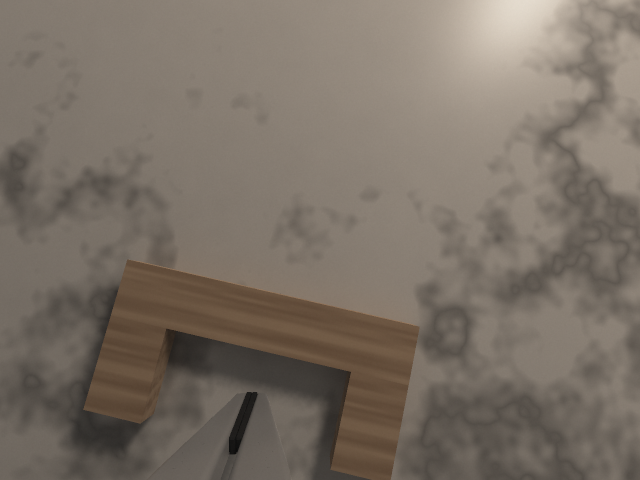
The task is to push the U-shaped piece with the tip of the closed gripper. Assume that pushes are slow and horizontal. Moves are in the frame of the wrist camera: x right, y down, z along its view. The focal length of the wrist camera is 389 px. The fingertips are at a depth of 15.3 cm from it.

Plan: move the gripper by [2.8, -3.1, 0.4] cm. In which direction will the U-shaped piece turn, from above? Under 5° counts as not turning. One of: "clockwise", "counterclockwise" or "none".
counterclockwise
